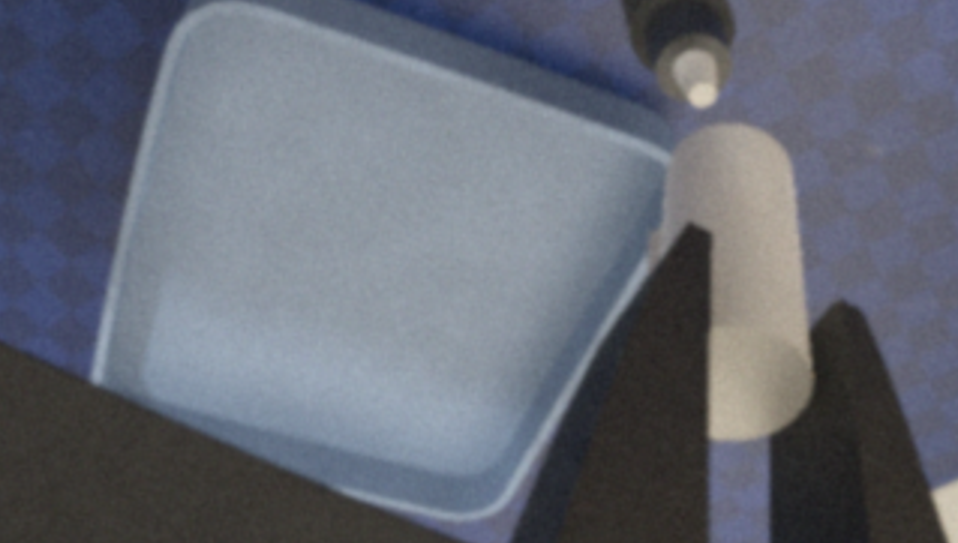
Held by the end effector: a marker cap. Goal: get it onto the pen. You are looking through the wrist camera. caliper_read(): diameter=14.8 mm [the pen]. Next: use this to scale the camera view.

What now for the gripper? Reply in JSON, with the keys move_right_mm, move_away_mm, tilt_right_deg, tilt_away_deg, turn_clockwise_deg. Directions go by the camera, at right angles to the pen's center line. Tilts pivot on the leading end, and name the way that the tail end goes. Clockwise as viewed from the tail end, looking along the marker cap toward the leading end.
{"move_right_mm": -0.1, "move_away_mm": -0.1, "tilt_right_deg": 9, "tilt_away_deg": 3, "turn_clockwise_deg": 0}
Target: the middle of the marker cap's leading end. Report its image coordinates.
(729, 176)
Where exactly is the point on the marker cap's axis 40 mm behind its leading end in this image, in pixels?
(732, 358)
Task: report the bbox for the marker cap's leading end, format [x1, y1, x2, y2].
[666, 123, 791, 227]
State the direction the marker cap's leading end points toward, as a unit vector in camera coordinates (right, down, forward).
[-0.02, -0.67, 0.74]
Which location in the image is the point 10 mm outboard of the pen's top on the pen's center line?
(712, 125)
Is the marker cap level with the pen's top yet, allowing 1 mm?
no
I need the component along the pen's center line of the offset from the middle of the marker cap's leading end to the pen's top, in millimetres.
24.8 mm
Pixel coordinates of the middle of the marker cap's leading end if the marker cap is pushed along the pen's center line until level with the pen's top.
(703, 95)
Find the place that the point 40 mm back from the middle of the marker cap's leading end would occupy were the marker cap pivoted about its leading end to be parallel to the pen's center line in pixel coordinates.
(785, 357)
